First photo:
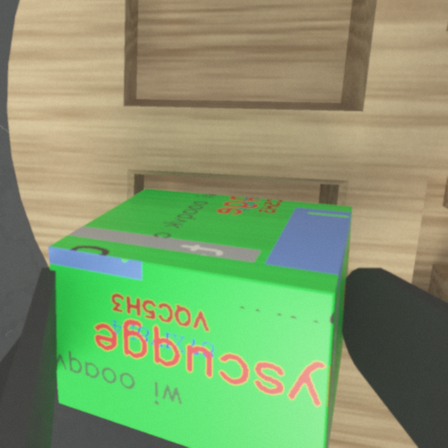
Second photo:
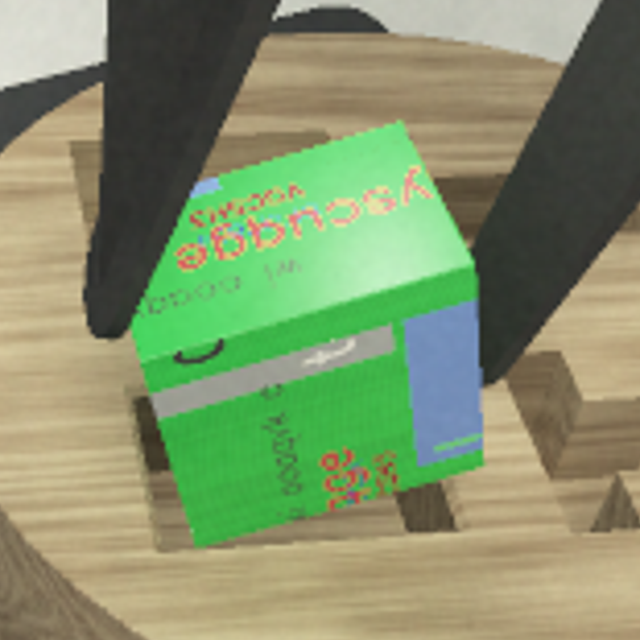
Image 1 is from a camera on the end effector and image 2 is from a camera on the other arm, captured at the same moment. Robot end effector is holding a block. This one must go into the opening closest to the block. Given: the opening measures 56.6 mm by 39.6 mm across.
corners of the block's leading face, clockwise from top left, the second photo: (155,403), (419,327), (484,467), (196,549)
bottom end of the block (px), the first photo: (238,261)
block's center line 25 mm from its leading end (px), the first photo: (212,298)
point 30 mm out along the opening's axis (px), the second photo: (314,345)

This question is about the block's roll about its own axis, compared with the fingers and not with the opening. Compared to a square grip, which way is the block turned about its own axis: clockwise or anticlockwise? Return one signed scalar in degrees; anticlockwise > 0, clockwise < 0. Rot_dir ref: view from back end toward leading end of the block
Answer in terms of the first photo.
3
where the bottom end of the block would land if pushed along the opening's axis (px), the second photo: (305,460)

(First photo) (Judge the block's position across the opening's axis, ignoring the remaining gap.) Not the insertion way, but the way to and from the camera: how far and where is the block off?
1.7 mm too far from the camera
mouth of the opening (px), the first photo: (227,246)

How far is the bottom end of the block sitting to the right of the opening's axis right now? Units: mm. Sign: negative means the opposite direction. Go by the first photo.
2.5

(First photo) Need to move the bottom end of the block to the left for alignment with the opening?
yes

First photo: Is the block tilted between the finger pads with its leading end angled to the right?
yes

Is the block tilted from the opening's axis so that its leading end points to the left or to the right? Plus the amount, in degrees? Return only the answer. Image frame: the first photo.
16° right

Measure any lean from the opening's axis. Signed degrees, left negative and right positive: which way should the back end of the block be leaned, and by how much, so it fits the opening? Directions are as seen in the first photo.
+16°
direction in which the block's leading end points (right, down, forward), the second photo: [0.23, 0.62, 0.75]
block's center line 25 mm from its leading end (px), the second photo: (296,346)
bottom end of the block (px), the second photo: (311,434)

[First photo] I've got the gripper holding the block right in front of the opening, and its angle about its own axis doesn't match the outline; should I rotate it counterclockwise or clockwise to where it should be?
Rotate it 3° clockwise.
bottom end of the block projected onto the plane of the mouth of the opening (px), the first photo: (237,251)
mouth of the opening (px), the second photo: (290,455)
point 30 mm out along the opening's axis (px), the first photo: (230,291)

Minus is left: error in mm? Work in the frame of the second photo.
3.0 mm
